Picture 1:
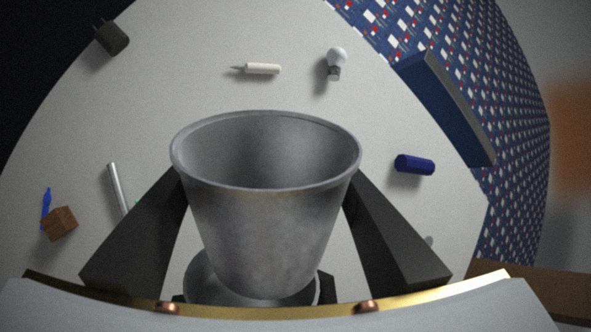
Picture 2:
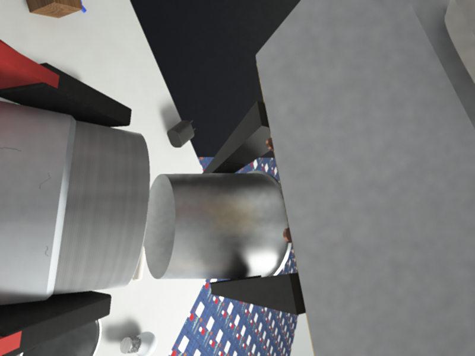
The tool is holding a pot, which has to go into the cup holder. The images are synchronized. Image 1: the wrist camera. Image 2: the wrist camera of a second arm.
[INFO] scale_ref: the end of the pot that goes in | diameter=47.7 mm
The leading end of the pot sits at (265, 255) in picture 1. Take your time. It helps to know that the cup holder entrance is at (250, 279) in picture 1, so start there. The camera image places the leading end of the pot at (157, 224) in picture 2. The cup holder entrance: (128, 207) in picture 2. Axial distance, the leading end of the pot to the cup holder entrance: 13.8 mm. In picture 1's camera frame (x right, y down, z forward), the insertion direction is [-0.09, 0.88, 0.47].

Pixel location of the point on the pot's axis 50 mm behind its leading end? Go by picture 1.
(265, 153)
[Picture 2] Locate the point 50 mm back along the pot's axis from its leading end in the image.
(245, 224)
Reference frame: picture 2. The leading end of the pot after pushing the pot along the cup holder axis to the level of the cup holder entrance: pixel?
(125, 224)
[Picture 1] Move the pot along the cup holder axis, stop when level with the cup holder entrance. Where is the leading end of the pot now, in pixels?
(264, 274)
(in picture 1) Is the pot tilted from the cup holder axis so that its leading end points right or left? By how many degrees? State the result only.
right, 1 degree
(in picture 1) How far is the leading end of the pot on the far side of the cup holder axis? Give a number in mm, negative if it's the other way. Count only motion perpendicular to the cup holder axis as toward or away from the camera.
3
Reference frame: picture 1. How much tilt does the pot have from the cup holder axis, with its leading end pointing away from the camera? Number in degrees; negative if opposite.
1
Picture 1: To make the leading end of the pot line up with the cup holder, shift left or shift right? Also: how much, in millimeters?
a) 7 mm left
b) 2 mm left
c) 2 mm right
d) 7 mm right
a
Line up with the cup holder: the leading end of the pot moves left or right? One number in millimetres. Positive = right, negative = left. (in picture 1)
-7
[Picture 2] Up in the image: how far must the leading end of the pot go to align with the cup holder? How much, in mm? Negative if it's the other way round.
7
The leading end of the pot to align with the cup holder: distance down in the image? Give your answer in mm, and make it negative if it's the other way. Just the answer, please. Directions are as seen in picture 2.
-7
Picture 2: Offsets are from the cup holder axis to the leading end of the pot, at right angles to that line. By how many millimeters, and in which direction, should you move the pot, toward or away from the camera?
2 mm toward the camera
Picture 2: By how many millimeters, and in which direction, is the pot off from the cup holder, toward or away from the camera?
2 mm away from the camera
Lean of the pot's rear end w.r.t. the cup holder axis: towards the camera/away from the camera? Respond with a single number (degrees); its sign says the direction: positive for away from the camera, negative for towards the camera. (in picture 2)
-1
